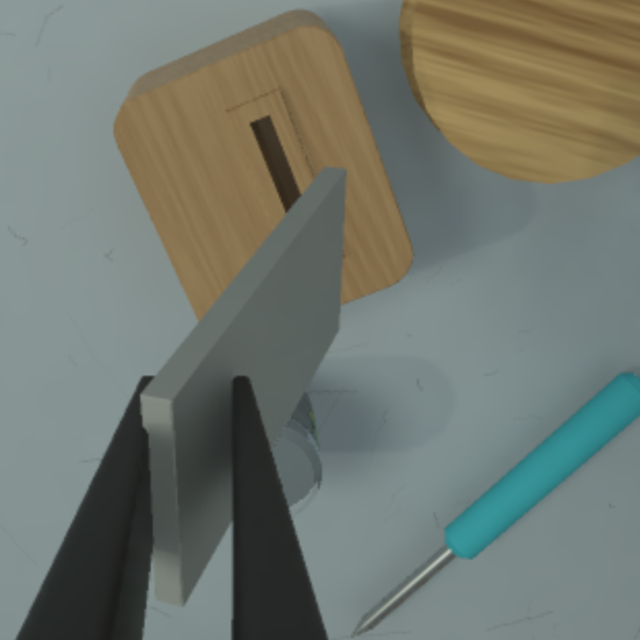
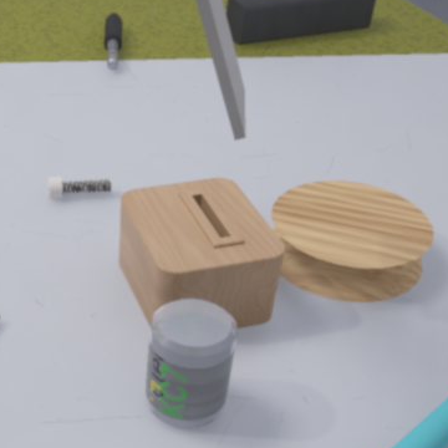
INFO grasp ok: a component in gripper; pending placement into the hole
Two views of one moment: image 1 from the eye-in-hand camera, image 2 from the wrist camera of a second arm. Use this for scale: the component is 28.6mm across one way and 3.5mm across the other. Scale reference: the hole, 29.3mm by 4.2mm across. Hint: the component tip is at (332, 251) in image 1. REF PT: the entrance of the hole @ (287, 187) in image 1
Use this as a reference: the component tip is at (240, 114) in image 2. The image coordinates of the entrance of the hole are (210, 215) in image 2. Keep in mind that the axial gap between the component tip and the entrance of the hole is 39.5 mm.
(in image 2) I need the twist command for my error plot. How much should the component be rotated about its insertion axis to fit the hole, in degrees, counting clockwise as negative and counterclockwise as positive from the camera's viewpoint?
23°

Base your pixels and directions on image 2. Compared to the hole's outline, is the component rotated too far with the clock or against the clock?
with

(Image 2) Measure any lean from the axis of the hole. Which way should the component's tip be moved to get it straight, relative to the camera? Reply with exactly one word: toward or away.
toward

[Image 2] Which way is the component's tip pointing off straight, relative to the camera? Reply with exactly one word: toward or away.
away

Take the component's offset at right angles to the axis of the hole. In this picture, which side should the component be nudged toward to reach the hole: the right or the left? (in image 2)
It should be nudged toward the left.

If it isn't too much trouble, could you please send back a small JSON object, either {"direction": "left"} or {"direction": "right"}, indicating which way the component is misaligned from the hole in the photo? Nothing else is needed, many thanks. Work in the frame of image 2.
{"direction": "right"}

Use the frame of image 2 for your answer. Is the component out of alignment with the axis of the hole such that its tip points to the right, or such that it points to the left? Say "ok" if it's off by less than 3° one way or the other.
right
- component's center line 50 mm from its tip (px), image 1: (225, 413)
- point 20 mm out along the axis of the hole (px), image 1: (292, 216)
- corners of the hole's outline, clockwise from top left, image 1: (249, 123), (269, 114), (322, 249), (303, 256)
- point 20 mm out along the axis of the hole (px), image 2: (216, 166)
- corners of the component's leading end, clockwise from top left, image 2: (234, 92), (245, 89), (245, 138), (234, 141)
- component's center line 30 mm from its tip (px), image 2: (218, 31)
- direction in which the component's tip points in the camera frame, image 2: [0.36, 0.64, 0.68]
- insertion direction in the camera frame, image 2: [0.00, 0.74, 0.68]
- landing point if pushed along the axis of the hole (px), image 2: (225, 216)
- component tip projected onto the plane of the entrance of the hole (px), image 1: (314, 188)

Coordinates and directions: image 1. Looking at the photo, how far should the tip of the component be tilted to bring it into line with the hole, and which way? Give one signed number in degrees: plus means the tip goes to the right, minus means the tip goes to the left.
-21°

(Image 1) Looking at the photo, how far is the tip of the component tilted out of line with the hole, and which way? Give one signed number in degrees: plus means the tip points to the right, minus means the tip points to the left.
21°
